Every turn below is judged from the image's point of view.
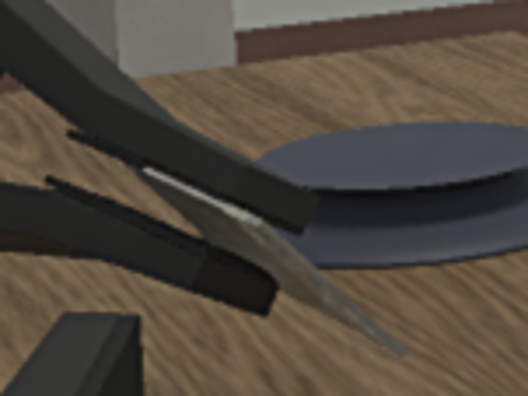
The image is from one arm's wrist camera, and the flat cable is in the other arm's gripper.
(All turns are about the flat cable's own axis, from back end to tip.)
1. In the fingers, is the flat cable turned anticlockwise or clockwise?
Clockwise
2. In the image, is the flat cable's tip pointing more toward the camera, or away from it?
Toward
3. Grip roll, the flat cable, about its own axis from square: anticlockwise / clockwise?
Clockwise
